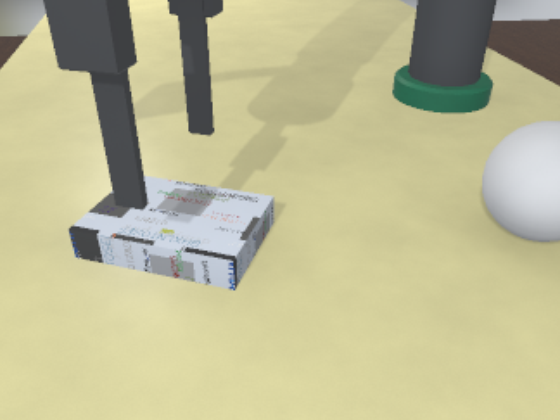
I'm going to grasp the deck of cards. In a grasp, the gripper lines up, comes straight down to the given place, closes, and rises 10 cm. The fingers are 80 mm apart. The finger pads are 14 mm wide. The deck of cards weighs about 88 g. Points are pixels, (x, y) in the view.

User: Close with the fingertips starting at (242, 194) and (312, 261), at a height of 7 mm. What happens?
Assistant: It slips out as the fingers close.
